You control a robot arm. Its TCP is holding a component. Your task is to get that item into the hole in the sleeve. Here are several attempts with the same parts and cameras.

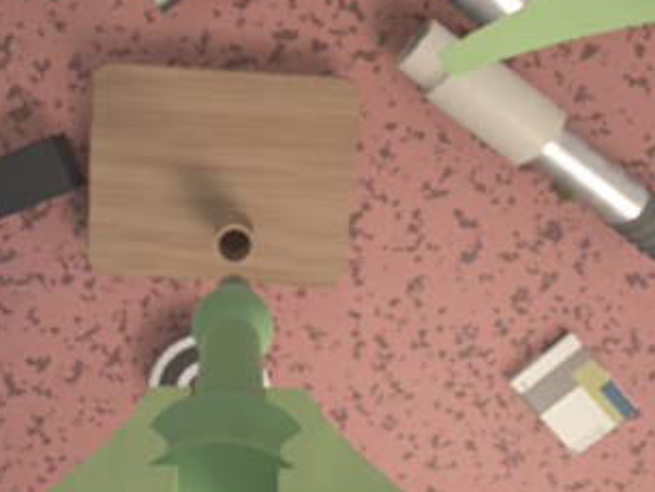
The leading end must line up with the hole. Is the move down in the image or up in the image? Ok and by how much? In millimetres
up, 5.1 mm

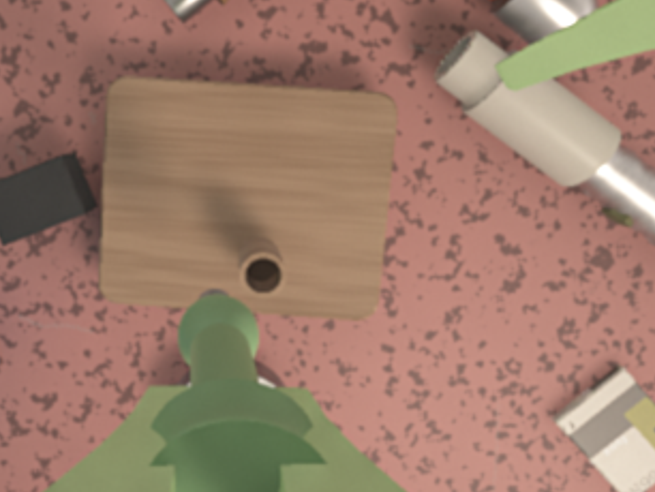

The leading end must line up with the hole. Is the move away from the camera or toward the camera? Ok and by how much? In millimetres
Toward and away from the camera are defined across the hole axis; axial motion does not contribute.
toward, 4.3 mm

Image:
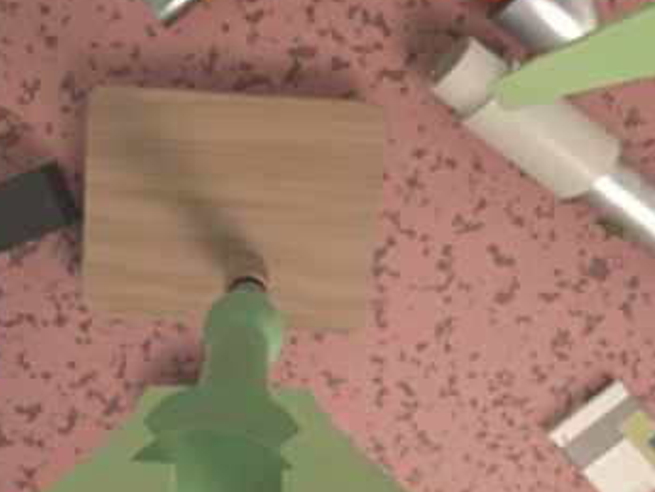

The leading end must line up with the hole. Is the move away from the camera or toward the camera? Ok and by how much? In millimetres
0.0 mm

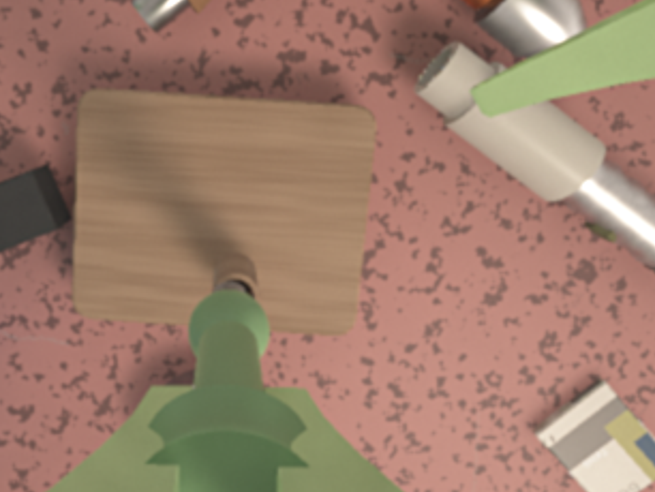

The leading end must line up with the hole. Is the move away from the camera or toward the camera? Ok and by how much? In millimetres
away, 1.1 mm

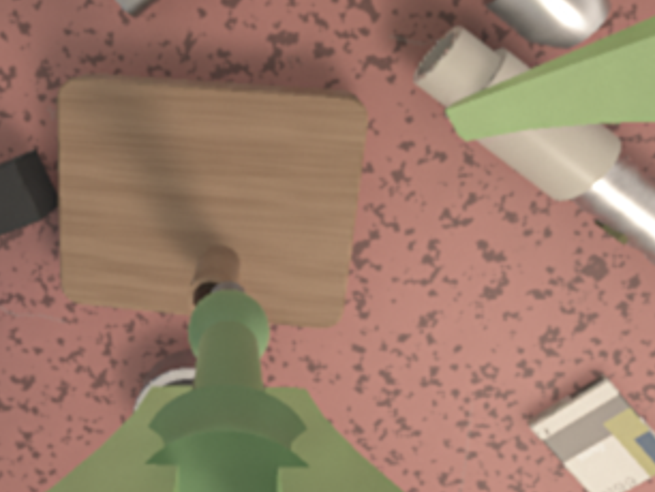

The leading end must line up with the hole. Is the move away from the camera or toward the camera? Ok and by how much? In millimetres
away, 2.2 mm

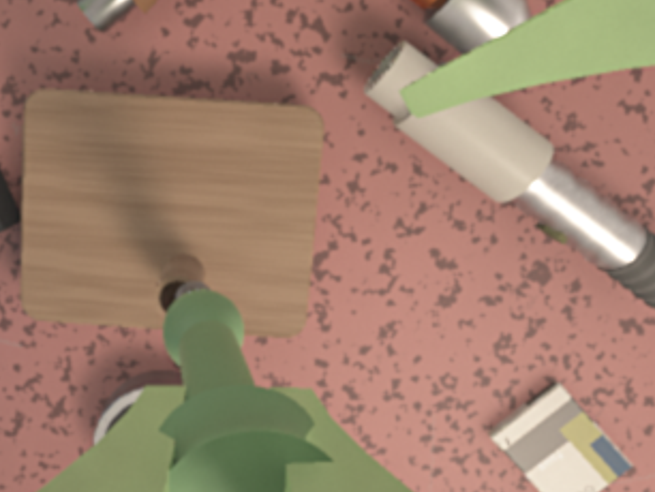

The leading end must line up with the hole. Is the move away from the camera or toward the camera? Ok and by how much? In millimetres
away, 2.1 mm
